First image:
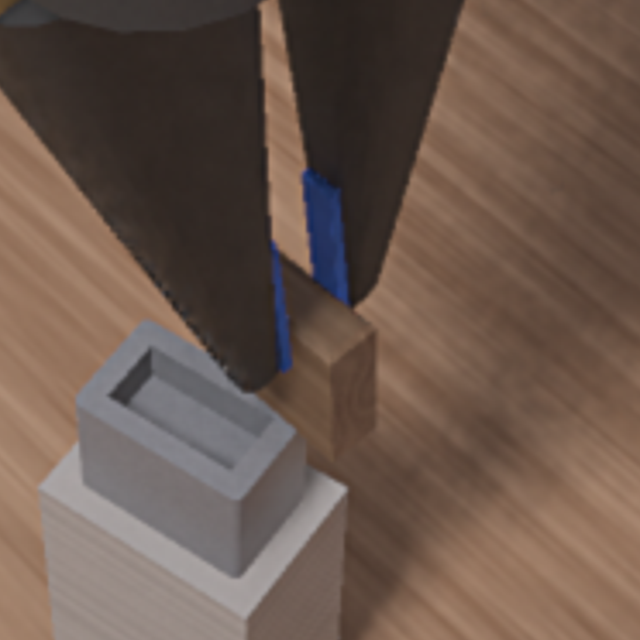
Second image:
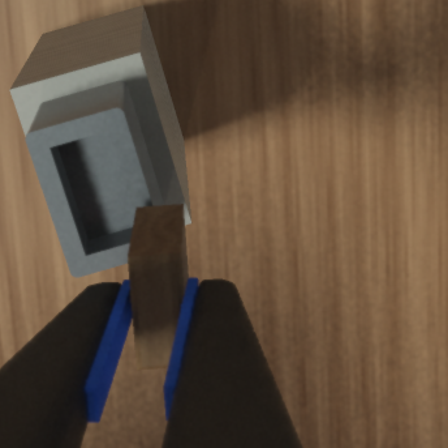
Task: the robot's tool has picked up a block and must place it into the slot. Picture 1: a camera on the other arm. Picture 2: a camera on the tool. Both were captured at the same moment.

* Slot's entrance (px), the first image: [190, 407]
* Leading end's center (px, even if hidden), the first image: [306, 406]
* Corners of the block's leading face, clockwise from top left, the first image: [247, 383], [280, 356], [366, 430], [333, 458]
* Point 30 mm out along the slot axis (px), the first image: [187, 250]
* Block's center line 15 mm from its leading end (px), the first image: [303, 331]
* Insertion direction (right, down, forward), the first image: [0.06, 0.68, 0.73]
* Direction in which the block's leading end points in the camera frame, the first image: [0.11, 0.67, 0.73]
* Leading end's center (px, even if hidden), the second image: [163, 254]
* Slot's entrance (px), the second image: [96, 194]
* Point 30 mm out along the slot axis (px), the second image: [82, 280]
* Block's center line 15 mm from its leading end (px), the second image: [160, 295]
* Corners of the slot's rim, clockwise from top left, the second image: [49, 147], [108, 130], [142, 239], [85, 255]
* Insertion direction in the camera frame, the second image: [-0.09, -0.22, 0.97]
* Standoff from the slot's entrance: 1.5 mm
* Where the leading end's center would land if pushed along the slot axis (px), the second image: [163, 250]
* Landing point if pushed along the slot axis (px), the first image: [306, 413]
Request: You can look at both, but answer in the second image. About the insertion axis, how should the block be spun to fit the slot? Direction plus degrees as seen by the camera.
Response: CCW 12°
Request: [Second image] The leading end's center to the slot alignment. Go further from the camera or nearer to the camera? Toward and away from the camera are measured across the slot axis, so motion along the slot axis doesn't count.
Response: Nearer
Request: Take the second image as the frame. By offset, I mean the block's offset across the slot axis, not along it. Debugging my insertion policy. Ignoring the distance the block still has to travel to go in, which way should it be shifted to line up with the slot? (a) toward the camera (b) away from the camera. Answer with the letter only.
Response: a
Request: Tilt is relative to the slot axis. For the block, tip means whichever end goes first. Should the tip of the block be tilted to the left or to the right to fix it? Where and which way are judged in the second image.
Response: The tip should be tilted to the left.
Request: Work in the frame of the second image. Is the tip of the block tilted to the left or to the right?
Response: The tip is tilted to the right.
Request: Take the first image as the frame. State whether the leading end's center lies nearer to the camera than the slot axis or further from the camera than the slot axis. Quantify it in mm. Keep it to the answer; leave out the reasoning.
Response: 0.6 mm nearer
